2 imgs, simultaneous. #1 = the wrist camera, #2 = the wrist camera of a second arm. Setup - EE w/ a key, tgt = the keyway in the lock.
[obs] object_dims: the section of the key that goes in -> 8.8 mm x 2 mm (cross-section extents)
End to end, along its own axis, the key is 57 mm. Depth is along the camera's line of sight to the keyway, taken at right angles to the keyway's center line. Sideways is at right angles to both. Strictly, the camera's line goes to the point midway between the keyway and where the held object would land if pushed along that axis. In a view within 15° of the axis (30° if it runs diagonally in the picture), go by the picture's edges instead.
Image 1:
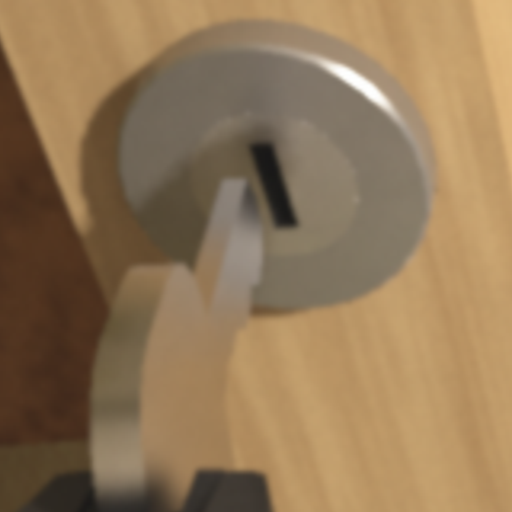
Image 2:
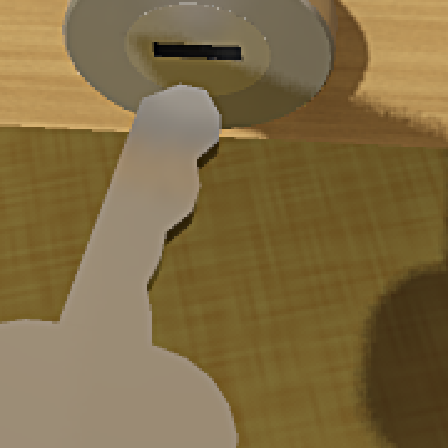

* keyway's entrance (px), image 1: (274, 186)
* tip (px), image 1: (247, 211)
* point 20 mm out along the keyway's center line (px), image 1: (229, 319)
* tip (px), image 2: (192, 93)
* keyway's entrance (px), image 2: (197, 51)
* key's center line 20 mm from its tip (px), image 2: (138, 251)
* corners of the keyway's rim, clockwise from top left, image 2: (152, 42), (241, 46), (242, 60), (154, 56)
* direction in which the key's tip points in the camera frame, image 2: [0.23, -0.66, 0.72]
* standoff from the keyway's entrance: 4 mm
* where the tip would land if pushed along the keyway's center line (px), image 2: (196, 61)
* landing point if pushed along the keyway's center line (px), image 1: (256, 185)
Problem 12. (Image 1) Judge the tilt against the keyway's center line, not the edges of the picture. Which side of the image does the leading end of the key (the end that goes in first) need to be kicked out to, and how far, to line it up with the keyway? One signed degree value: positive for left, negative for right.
-2°
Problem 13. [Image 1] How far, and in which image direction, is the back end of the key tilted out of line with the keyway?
2° to the right
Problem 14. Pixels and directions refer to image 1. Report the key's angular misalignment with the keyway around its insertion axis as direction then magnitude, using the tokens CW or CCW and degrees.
CW 5
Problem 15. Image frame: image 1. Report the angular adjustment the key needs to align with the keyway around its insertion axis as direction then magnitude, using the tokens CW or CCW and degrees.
CCW 5
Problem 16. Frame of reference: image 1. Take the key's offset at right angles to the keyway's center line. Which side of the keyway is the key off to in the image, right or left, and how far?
Left, 1 mm
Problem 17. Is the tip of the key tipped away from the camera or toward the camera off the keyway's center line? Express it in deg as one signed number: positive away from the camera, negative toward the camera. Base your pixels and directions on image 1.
+10
